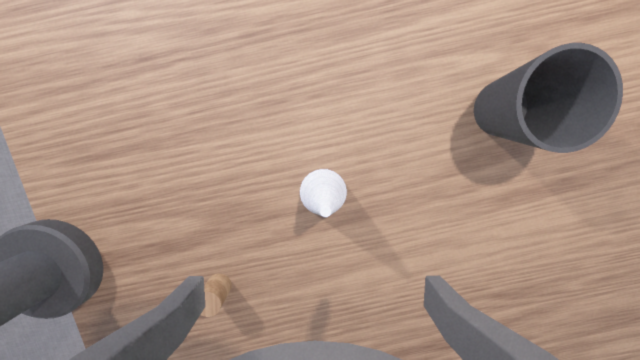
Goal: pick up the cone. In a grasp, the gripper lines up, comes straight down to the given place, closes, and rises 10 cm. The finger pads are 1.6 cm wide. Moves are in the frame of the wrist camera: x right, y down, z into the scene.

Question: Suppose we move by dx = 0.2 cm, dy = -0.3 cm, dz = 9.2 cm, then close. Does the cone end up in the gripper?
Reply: No
